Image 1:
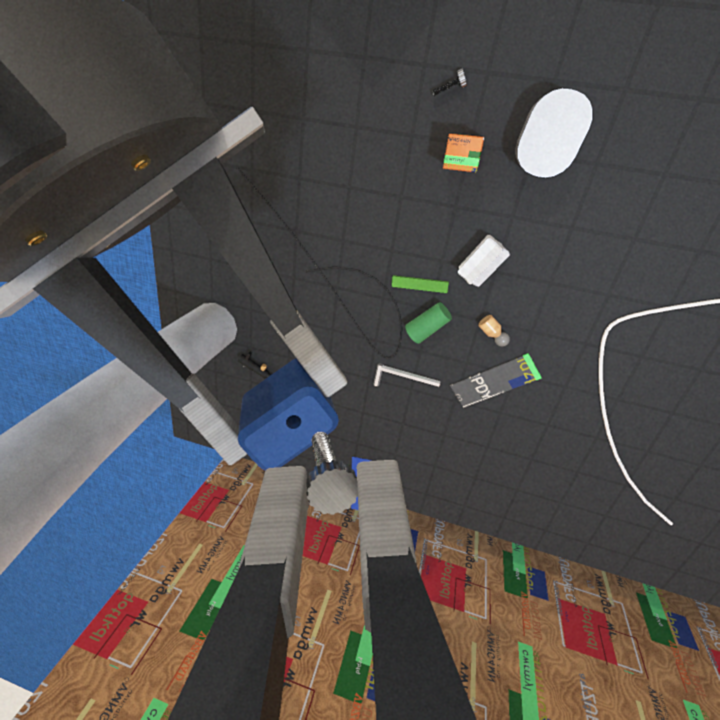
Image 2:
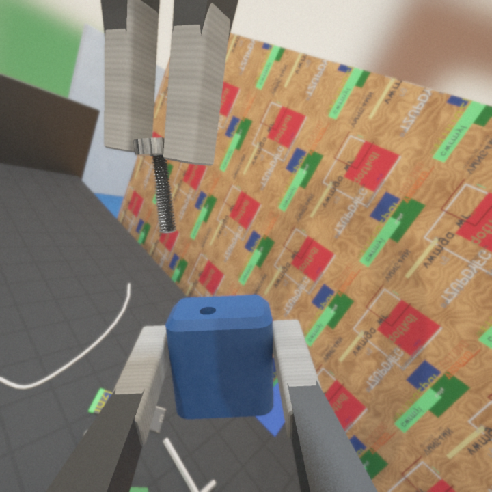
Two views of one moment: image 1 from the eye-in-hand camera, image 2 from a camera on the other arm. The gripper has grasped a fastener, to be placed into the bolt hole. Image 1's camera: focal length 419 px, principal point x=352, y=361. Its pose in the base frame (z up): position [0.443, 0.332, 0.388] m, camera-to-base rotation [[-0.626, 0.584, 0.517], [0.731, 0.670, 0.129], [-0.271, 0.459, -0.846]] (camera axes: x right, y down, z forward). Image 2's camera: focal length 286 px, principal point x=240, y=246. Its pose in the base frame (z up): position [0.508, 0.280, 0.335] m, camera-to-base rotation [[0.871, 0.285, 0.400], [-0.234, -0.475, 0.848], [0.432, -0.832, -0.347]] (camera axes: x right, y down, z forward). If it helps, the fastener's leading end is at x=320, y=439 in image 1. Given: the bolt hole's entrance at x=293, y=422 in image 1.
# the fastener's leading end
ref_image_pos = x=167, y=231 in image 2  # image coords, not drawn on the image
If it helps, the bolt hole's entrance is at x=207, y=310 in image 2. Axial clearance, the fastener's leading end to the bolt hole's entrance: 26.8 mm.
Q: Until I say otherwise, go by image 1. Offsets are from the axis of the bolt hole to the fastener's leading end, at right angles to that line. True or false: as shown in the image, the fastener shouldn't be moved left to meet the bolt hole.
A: False
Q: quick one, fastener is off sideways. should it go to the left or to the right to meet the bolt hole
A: to the left
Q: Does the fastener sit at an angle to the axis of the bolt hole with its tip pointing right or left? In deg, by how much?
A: 0°
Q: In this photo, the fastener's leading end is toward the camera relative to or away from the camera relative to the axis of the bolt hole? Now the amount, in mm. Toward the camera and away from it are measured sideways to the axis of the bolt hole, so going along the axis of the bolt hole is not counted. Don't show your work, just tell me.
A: 6.6 mm toward
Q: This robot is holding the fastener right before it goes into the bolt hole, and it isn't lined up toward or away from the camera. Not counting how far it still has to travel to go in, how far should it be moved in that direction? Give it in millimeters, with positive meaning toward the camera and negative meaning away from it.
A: -6.6 mm
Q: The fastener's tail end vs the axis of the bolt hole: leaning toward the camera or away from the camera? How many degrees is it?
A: 0°
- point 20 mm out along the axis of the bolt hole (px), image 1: x=298, y=452
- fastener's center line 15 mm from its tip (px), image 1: x=327, y=469
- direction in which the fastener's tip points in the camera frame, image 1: [-0.20, -0.32, 0.93]
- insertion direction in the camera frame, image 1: [-0.20, -0.32, 0.93]
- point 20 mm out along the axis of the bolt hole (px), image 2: x=202, y=250
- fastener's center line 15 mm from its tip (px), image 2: x=161, y=176
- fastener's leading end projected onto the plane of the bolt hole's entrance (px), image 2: x=177, y=316
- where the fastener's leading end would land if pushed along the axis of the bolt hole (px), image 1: x=309, y=400
